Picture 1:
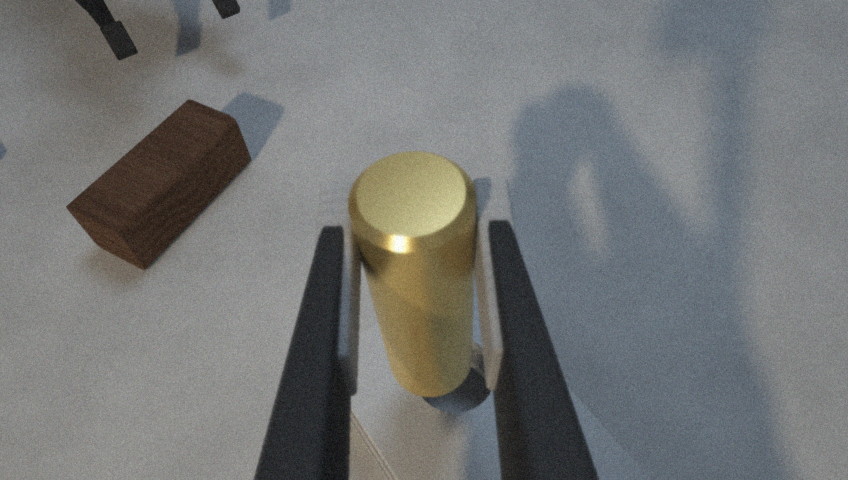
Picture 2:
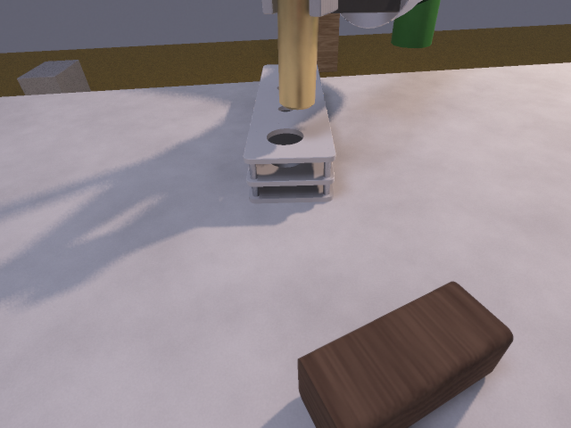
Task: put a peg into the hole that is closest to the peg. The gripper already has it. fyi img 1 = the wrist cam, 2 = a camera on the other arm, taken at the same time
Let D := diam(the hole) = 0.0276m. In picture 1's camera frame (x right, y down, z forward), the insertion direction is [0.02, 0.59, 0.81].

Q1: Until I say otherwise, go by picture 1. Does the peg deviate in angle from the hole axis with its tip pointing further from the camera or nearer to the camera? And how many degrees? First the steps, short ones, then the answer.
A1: If it were straight, the peg would be seen about 25° from end-on
It's seen about 23° from end-on
Its rear end leans 25 - 23 = 2° nearer to the camera, so its tip points further from the camera
Final answer: 2° further
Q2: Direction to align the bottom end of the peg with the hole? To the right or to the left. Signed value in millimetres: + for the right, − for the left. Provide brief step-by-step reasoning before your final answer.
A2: Tip at [430, 359], hole at [454, 373]
Gap along the axis ≈ 23.9 mm
Pushed straight in, it lands at [432, 389]
Its miss has a component of 22.1 px to the left
Scale that way ≈ 2.97 px/mm
Offset = 22.1 / 2.97 = 7.4 mm
Final answer: 7.4
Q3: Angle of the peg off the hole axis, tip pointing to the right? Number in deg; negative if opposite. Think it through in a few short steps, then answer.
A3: Tip at [430, 359]
50 mm back along its center line: [420, 273]
If it were straight, that would be at [426, 268]
The difference has a component of 5.6 px to the left
At about 4.28 px/mm, that's 5.6 / 4.28 = 1.3 mm
Its rear end leans asin(1.3 / 50) = 1° that way, so its tip points to the right
Final answer: 1
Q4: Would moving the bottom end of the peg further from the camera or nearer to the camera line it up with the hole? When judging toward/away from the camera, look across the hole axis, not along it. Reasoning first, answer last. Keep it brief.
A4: Picture 1: tip at [430, 359], hole at [454, 373]
Picture 2: tip at [297, 104], hole at [285, 136]
Let g be the gap along the axis, d the offset away from picture 1's camera, and s the offset to the right in picture 1
s ≈ -7.4 mm
In picture 1 it looks 3.9 mm out along the axis: 0.39 g + 0.92 d + 0.04 s = 3.9
In picture 2 it looks 21.6 mm out along the axis: 0.9 g - 0.35 d + 0.26 s = 21.6
Solving: g = 24.0 mm, d = -5.6 mm
Final answer: Further
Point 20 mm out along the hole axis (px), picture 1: [454, 347]
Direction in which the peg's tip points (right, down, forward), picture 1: [0.04, 0.57, 0.82]
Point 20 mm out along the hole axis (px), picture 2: [283, 110]
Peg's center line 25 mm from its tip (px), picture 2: [297, 66]
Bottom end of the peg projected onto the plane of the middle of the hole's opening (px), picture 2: [297, 135]
